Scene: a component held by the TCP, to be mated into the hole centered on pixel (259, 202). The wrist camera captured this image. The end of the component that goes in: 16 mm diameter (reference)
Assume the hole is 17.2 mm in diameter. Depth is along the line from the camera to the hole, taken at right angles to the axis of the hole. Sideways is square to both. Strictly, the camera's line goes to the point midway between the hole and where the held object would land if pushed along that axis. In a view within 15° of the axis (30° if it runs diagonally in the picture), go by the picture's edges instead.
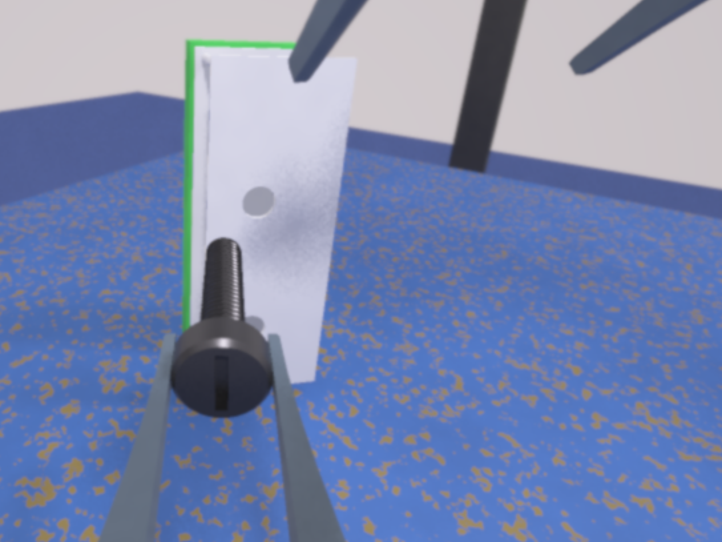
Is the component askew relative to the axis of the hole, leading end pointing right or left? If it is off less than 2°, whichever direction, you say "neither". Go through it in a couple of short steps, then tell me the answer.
Leading end at (223, 252)
50 mm back along its center line: (222, 324)
If it were straight, that would be at (253, 318)
The difference has a component of 29.6 px left
At about 2.92 px/mm, that's 29.6 / 2.92 = 10.1 mm
Its back end leans asin(10.1 / 50) = 12° that way, so its leading end points right
Final answer: Right

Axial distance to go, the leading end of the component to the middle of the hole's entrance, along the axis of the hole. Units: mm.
35.6 mm

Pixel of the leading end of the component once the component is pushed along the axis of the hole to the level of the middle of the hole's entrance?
(209, 220)

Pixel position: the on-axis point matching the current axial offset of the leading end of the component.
(280, 231)
